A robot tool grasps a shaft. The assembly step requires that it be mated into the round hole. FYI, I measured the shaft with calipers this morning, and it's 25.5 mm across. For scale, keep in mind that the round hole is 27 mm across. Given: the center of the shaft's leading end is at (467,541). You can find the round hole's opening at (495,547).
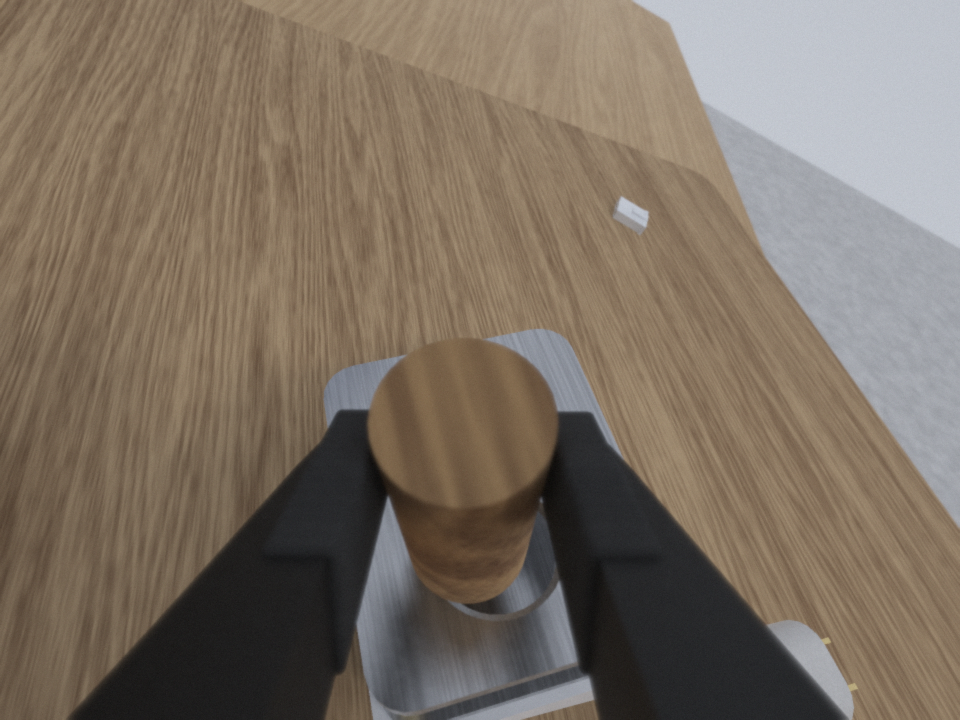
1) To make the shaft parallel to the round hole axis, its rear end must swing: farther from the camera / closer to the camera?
Farther
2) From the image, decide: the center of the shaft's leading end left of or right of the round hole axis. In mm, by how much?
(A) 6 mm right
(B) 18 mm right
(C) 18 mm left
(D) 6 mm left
D
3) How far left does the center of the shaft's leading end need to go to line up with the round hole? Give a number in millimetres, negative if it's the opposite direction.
-6
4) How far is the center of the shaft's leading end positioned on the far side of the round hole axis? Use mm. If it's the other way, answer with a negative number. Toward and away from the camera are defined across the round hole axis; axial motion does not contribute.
1
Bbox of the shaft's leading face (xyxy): [409, 485, 526, 603]
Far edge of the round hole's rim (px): (498,490)
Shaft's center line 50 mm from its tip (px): (464,444)
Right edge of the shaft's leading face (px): (526,545)
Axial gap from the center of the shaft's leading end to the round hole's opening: 1 mm
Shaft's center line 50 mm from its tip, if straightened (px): (469,422)
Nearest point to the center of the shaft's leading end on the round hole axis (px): (495,545)
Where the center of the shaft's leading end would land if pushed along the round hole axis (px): (467,543)
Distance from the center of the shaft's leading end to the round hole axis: 6 mm
